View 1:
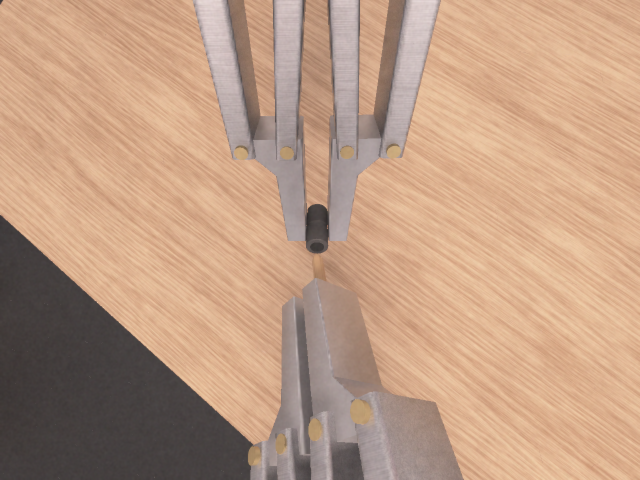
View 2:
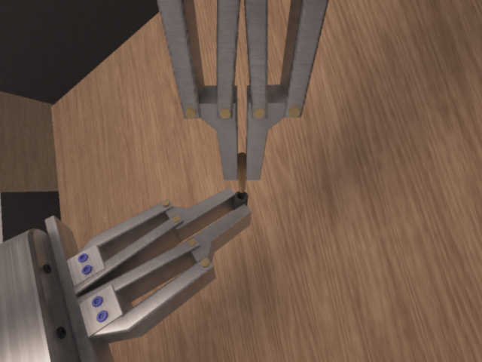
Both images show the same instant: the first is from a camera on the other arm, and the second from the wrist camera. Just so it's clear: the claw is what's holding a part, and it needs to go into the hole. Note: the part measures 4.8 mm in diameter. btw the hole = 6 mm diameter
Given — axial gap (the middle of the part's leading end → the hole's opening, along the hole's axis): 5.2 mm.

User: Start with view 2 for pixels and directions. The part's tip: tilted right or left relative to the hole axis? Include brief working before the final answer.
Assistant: Tip at (241, 191)
30 mm back along its center line: (241, 156)
If it were straight, that would be at (245, 158)
The difference has a component of 3.8 px left
At about 1.74 px/mm, that's 3.8 / 1.74 = 2.2 mm
Its rear end leans asin(2.2 / 30) = 4° that way, so its tip points right
Answer: Right
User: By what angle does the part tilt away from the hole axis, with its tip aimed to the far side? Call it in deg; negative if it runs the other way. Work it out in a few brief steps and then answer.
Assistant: Tip at (241, 191)
30 mm back along its center line: (241, 156)
If it were straight, that would be at (245, 158)
The difference has a component of 2.8 px to the far side
At about 1.21 px/mm, that's 2.8 / 1.21 = 2.3 mm
Its rear end leans asin(2.3 / 30) = 4° that way, so its tip points to the near side
Answer: -4
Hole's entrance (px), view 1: (317, 247)
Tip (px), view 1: (317, 256)
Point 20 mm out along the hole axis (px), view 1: (316, 286)
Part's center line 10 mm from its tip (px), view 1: (319, 275)
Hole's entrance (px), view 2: (241, 195)
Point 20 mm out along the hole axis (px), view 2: (243, 176)
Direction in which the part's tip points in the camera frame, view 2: [0.03, 0.71, 0.70]
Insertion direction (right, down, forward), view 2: [-0.04, 0.65, 0.76]
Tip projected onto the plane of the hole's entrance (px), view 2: (241, 195)
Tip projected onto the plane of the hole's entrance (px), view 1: (317, 247)
